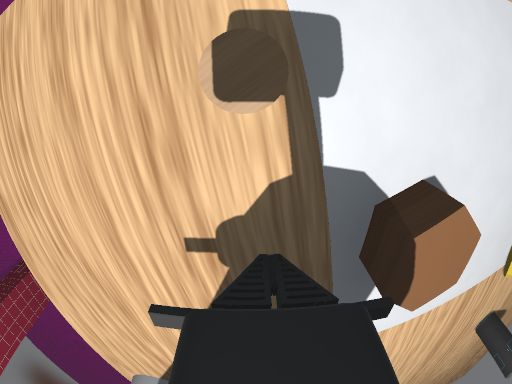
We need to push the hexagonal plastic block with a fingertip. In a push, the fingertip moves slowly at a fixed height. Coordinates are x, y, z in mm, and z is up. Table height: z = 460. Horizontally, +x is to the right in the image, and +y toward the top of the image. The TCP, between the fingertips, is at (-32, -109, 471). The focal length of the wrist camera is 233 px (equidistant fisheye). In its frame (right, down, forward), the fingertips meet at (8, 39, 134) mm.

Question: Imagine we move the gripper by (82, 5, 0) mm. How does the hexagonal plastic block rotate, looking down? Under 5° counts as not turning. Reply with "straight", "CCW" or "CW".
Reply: straight

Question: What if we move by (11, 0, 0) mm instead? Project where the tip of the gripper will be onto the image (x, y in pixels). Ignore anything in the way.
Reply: (287, 258)

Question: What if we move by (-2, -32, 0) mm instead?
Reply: (264, 294)

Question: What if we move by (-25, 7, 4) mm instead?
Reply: (226, 253)
